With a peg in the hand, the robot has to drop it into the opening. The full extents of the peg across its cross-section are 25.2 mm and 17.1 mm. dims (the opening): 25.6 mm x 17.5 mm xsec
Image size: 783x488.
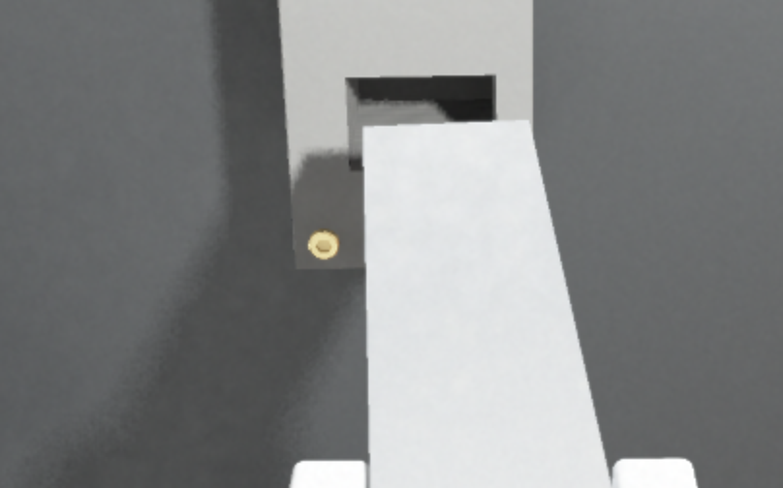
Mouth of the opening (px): [422, 123]
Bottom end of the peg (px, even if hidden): [446, 170]
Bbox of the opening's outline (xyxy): [345, 74, 497, 171]
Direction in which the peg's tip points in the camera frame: [-0.06, -0.46, 0.89]
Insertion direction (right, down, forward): [0.00, -0.39, 0.92]
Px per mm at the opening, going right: 5.8
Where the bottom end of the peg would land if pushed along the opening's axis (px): [446, 104]

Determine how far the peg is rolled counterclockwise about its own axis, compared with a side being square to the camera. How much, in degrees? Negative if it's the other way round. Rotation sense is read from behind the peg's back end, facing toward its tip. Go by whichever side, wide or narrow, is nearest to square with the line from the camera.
-5

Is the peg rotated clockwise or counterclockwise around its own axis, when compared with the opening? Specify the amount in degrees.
0 degrees

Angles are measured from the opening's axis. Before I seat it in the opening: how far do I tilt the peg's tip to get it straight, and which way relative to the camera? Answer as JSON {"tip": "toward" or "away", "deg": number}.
{"tip": "away", "deg": 4}

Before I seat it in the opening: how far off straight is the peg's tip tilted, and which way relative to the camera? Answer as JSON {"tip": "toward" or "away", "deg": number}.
{"tip": "toward", "deg": 4}

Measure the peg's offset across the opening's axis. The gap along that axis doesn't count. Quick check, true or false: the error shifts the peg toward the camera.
True
